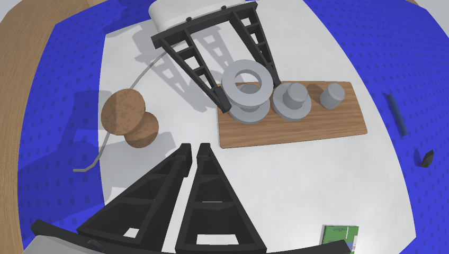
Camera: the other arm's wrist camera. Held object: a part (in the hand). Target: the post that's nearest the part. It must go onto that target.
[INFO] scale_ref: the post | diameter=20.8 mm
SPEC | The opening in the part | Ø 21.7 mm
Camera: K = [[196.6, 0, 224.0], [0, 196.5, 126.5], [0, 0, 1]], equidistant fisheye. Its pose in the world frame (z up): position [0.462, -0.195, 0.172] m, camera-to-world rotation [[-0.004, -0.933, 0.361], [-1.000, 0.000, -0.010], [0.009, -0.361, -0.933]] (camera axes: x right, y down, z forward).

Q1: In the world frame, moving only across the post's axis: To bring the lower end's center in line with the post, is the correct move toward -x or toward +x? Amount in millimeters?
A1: 1.1 mm +x
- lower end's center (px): (246, 84)
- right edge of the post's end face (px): (260, 94)

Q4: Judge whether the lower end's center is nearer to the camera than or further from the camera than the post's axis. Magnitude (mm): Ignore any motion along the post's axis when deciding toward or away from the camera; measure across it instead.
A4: 2.4 mm nearer

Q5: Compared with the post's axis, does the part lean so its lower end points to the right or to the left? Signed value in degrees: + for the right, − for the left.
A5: -7

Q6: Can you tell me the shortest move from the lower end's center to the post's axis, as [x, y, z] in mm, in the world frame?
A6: [1.1, -5.7, 0.0]
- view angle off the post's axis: 32°

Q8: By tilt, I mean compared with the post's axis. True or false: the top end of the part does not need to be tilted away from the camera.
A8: False

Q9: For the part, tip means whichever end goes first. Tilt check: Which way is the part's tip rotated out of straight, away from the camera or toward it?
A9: The tip is rotated 6° away from the camera.
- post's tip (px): (251, 92)

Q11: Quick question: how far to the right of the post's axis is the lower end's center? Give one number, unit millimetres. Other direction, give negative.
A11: -5.3

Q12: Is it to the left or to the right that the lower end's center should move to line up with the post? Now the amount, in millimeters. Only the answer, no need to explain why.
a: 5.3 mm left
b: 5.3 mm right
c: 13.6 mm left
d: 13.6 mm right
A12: b
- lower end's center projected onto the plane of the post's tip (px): (245, 93)

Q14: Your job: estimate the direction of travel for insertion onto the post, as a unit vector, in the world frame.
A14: [0.00, 0.00, -1.00]

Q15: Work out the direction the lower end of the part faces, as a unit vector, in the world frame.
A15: [0.12, 0.09, -0.99]
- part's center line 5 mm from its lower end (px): (248, 82)
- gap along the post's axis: 13.3 mm
